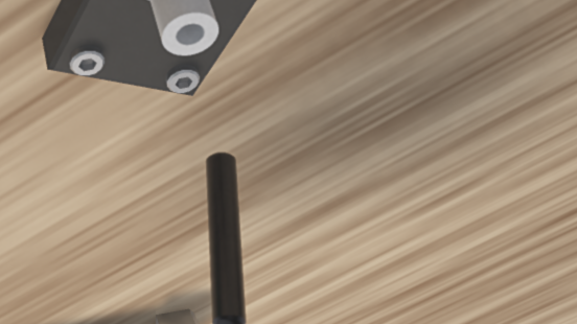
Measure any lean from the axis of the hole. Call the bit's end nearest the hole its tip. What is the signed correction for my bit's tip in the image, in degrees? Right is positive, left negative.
-11.6°
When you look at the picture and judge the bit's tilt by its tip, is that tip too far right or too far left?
The tip is too far right.
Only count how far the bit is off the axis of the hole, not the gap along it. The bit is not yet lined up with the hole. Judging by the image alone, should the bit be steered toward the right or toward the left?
Toward the right
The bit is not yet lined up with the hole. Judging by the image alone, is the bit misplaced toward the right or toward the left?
Toward the left
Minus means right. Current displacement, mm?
1.2 mm
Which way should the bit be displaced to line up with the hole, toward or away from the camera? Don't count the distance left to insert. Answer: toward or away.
away
